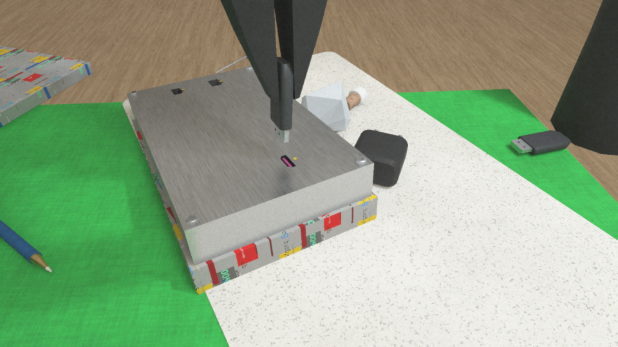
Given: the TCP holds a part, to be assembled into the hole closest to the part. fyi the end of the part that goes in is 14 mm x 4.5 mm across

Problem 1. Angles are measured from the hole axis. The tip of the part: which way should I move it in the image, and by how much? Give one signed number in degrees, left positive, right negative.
-5.1°
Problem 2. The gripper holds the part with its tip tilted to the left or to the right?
The tip is tilted to the left.
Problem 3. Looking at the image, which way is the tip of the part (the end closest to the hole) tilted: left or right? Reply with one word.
left
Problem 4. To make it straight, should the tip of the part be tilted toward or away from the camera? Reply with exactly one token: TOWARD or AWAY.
AWAY
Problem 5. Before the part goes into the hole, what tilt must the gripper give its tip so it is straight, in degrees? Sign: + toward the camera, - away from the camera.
-4.5°
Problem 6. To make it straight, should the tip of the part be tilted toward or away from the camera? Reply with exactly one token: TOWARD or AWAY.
AWAY
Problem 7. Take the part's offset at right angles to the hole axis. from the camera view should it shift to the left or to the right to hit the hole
to the right
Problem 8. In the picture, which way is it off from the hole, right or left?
left
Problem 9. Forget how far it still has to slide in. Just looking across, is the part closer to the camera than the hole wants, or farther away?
farther away
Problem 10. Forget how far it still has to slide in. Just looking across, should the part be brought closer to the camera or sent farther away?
closer
